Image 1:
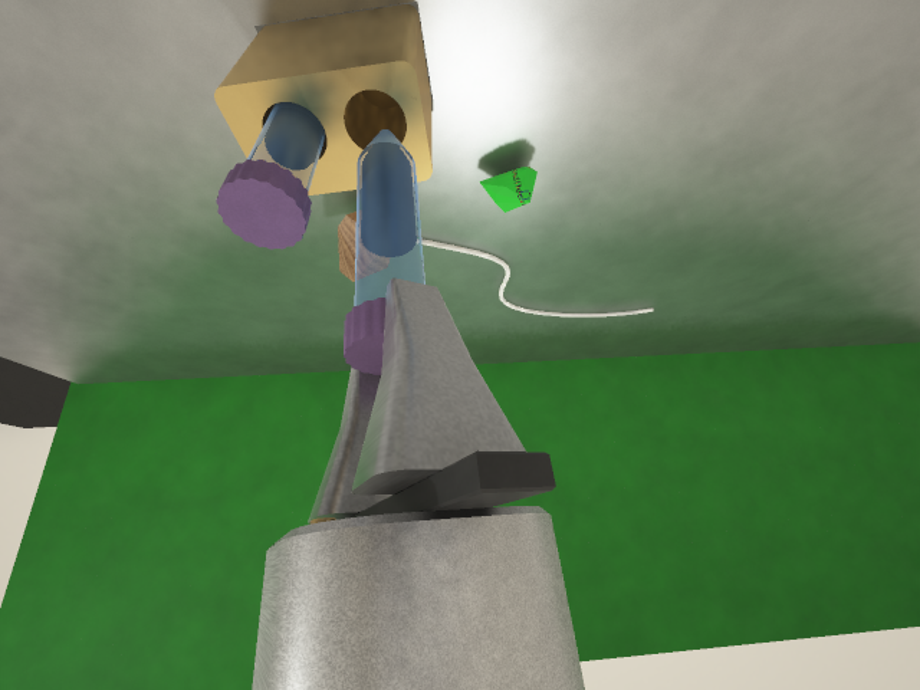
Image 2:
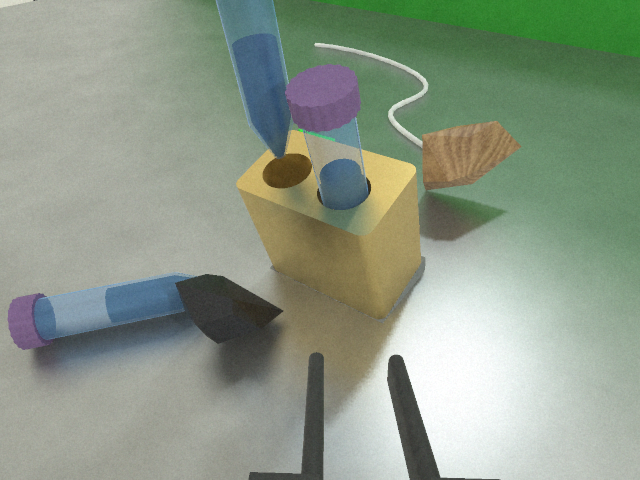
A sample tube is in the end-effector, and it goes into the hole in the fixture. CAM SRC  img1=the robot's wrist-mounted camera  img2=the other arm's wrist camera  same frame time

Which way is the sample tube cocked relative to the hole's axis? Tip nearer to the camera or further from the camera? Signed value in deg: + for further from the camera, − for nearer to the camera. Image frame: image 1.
-7
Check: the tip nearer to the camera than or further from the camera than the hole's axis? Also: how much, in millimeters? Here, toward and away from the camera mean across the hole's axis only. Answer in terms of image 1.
0.4 mm further
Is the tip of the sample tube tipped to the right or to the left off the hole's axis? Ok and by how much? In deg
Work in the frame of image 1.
6 degrees left
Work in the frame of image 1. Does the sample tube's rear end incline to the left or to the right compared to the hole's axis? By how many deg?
6 degrees right
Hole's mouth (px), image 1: (375, 124)
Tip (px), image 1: (385, 135)
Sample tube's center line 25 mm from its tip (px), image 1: (387, 175)
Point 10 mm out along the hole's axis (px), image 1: (373, 135)
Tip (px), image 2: (279, 155)
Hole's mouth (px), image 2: (287, 170)
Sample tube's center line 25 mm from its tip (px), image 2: (269, 111)
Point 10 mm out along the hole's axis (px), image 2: (282, 155)
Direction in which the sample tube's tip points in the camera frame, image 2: [0.14, 0.74, 0.66]
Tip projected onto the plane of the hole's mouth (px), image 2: (283, 165)
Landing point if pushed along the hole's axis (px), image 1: (386, 128)
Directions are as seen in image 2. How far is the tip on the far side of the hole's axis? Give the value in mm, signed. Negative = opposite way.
4.8
